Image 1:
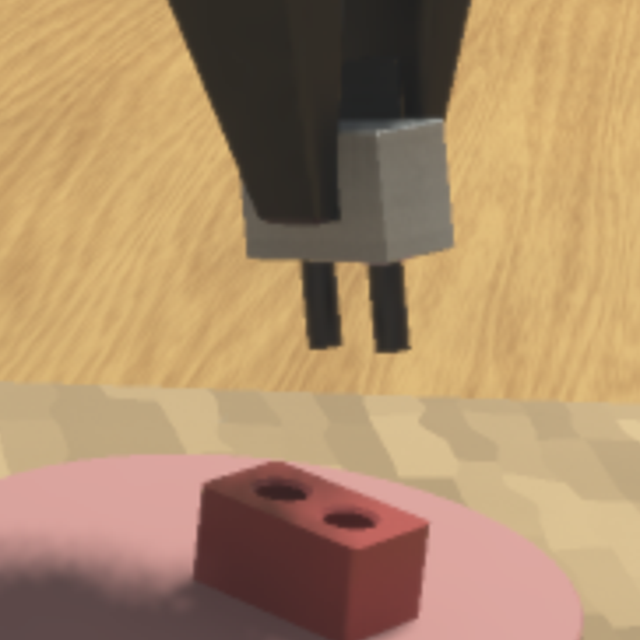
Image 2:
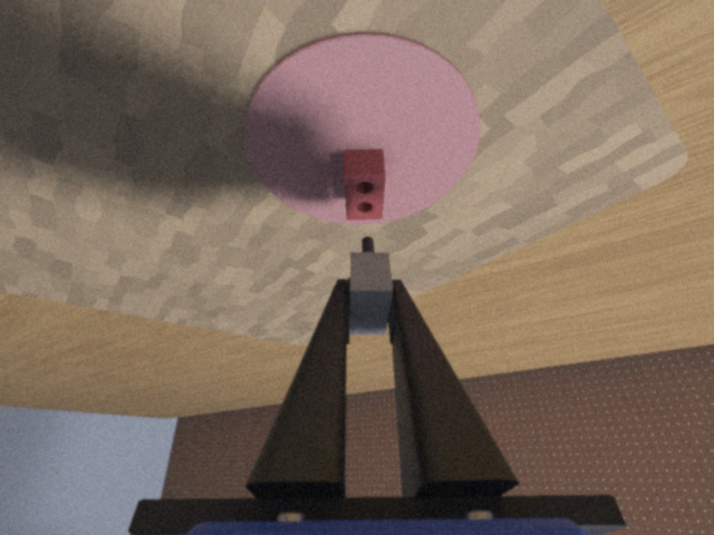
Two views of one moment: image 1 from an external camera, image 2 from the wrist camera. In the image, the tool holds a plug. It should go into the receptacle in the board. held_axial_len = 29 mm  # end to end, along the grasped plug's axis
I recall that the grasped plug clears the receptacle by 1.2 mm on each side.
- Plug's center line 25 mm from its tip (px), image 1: [341, 159]
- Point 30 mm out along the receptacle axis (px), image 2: [367, 262]
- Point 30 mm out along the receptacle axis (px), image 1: [339, 289]
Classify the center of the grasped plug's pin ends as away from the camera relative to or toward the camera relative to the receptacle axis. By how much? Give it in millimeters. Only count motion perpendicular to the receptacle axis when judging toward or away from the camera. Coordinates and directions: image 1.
Toward, 3 mm
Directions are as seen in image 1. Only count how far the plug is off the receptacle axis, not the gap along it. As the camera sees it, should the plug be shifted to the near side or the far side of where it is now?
the far side
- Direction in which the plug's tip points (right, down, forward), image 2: [-0.01, -0.73, 0.69]
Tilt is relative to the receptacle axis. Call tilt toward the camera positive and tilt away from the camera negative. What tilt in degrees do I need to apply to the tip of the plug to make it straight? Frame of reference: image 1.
-9°
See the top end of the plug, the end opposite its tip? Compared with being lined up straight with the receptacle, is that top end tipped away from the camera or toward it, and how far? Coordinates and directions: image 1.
Away from the camera, 9 degrees.
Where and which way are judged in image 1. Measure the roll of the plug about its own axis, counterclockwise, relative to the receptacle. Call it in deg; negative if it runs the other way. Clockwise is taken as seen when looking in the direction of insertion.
-2
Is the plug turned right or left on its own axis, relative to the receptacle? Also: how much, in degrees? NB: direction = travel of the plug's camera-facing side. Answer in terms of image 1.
Left, 2°
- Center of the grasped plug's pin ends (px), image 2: [366, 252]
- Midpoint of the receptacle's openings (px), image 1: [315, 503]
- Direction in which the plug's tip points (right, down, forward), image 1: [0.09, 0.99, 0.06]
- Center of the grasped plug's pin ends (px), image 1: [358, 348]
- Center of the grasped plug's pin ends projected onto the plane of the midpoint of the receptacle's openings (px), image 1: [339, 512]
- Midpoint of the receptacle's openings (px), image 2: [364, 199]
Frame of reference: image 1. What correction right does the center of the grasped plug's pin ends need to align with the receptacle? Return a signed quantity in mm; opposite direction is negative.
-3
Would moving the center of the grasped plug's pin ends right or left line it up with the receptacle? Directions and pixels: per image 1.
Left
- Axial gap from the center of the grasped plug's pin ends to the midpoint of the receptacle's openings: 23 mm
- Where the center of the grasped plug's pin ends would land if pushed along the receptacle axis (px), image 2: [364, 205]
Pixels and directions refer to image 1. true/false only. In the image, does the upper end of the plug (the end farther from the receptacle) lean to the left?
true
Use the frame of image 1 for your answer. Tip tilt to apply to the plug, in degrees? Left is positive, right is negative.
+11°
